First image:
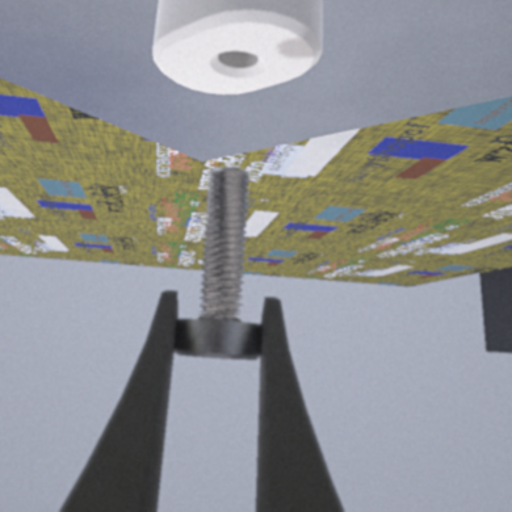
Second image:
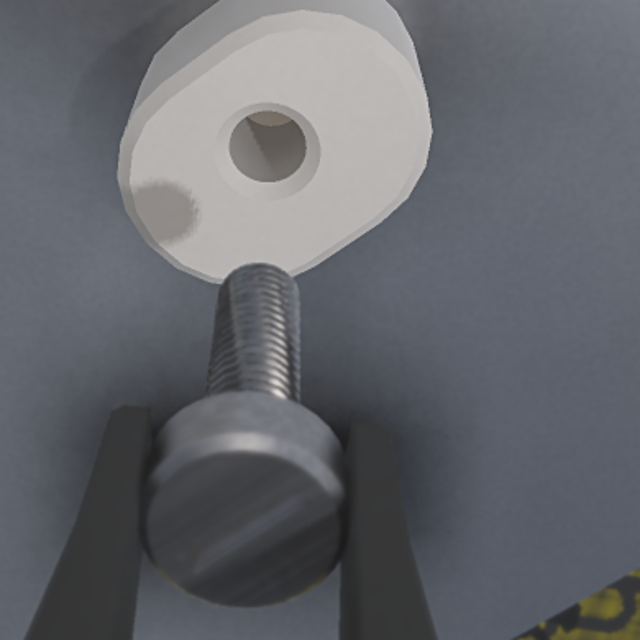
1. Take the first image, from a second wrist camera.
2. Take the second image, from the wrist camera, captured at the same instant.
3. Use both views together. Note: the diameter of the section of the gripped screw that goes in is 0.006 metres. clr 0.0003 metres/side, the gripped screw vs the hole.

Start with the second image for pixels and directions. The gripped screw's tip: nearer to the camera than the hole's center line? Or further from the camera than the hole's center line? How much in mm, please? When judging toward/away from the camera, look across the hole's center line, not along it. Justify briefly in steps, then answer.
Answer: The second image: tip at (259, 297), hole at (267, 152)
The first image: tip at (229, 172), hole at (237, 65)
Let g be the gap along the axis, d the offset away from the second image's camera, and s the offset to the right in the second image
s ≈ 0.2 mm
In the second image it looks 10.3 mm out along the axis: 0.39 g + 0.92 d = 10.3
In the first image it looks 15.1 mm out along the axis: 0.88 g - 0.48 d = 15.1
Solving: g = 18.9 mm, d = 3.2 mm
Answer: further, 3.2 mm
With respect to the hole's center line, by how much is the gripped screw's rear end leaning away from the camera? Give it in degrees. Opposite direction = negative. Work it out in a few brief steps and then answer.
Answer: If it were straight, the gripped screw would be seen about 29° from end-on
It's seen about 29° from end-on
Its rear end leans 29 - 29 = 0°
Answer: 0
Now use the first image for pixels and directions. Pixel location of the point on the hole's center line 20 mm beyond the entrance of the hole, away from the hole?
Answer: (229, 186)
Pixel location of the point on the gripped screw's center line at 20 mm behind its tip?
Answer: (219, 318)
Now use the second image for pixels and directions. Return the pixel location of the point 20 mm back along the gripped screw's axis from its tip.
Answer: (247, 473)
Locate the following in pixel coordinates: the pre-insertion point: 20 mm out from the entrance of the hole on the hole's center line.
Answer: (259, 264)
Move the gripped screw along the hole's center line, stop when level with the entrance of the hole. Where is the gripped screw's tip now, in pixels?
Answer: (266, 186)
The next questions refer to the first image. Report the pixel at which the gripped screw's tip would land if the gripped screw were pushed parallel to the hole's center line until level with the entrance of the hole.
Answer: (237, 55)
